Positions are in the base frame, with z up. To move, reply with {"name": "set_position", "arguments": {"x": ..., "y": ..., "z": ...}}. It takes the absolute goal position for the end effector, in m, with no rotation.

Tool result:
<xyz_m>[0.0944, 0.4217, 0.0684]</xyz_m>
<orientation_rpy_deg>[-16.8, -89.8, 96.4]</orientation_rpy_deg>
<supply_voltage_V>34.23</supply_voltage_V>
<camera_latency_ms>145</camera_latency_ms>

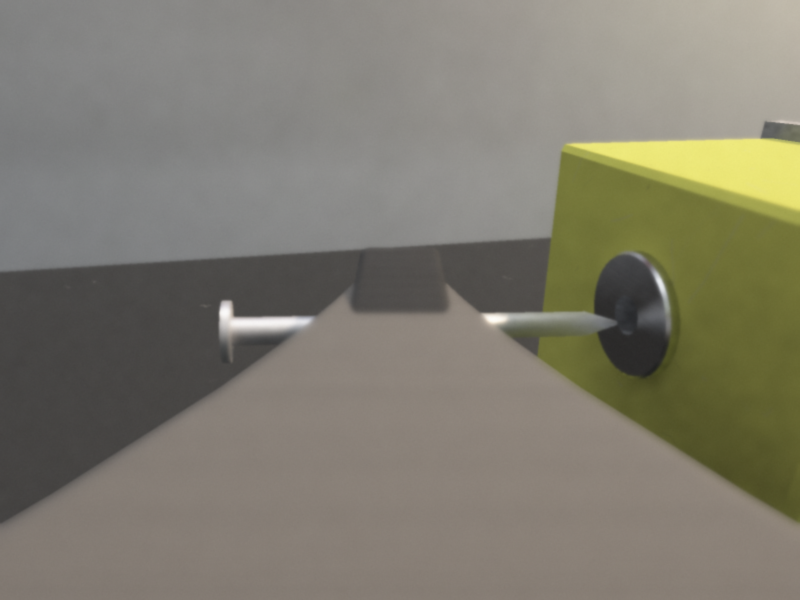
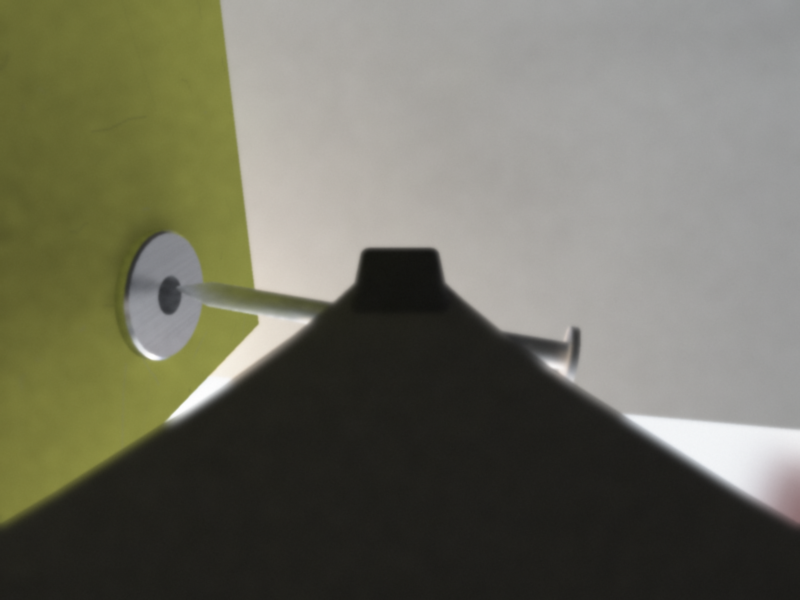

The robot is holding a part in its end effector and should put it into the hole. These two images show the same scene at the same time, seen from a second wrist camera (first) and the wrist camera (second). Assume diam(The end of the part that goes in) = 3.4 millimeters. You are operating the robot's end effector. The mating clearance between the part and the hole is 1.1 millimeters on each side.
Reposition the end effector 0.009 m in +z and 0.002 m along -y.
{"name": "set_position", "arguments": {"x": 0.0944, "y": 0.4197, "z": 0.0774}}
